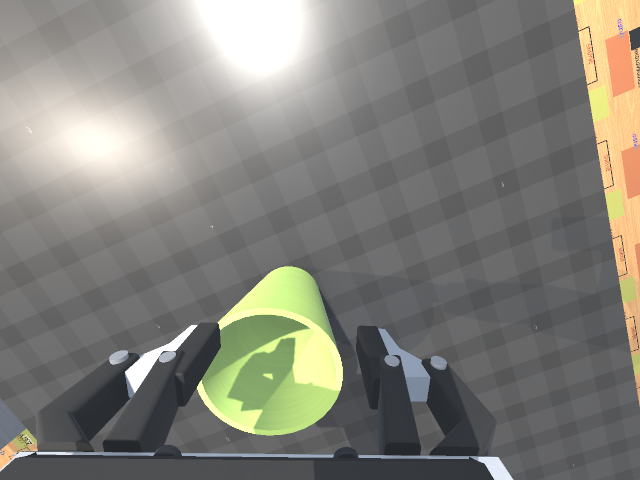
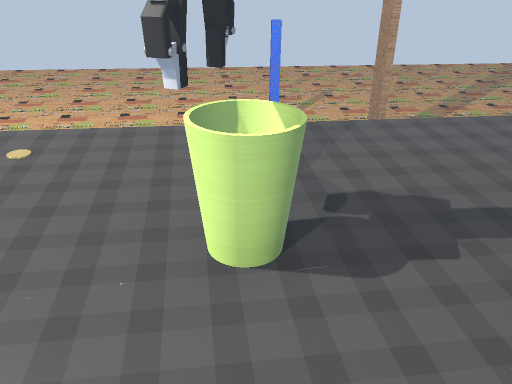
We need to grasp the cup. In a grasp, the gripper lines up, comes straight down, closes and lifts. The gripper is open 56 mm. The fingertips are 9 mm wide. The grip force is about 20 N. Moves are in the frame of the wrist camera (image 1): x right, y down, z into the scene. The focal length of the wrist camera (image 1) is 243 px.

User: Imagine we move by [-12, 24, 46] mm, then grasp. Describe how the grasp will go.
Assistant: A finger hits the cup on the way in.

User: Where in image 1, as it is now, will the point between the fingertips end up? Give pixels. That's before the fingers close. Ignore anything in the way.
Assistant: [278, 346]
